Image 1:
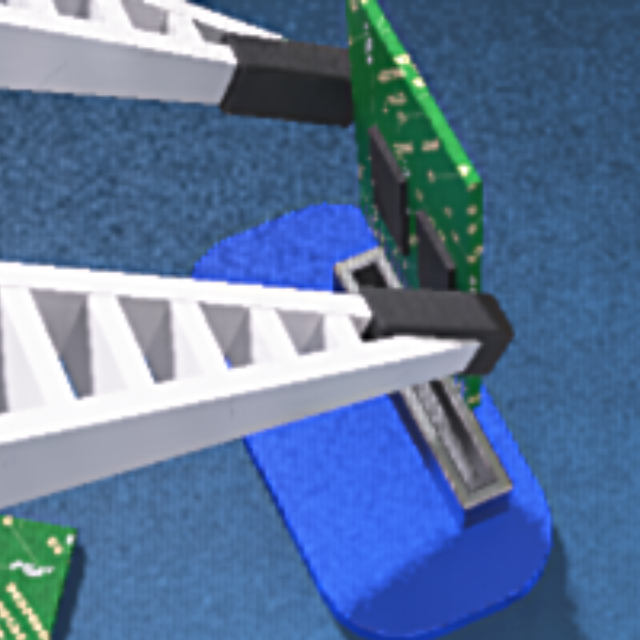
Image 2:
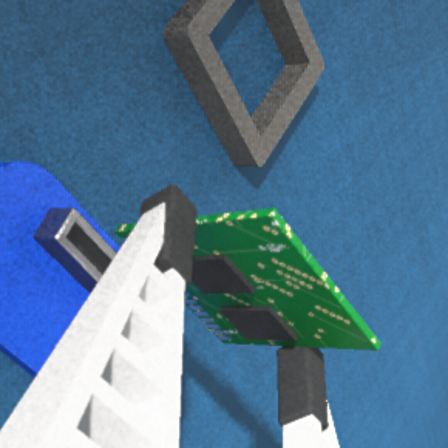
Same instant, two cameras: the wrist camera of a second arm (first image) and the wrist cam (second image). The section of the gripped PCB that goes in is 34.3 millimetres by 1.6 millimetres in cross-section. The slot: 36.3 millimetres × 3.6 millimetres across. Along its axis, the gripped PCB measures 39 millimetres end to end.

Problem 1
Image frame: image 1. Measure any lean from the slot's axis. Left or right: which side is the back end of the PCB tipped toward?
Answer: Left

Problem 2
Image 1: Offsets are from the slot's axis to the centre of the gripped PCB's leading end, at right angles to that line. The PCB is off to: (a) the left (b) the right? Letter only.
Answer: a

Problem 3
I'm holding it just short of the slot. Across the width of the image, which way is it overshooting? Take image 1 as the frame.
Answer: To the left.

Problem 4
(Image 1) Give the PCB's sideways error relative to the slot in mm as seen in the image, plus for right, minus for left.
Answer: -1.0 mm

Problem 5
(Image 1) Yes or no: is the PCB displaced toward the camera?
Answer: No

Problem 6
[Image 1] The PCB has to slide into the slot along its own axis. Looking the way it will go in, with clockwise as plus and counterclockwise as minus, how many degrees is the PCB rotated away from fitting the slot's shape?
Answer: +3°

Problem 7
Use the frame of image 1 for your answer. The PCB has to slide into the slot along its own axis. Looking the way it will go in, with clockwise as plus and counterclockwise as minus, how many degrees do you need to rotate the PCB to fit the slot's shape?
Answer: -3°

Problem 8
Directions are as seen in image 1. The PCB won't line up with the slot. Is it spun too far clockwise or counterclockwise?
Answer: It's spun 3° too far clockwise.

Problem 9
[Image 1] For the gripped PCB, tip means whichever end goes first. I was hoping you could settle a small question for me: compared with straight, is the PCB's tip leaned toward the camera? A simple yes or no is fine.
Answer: Yes
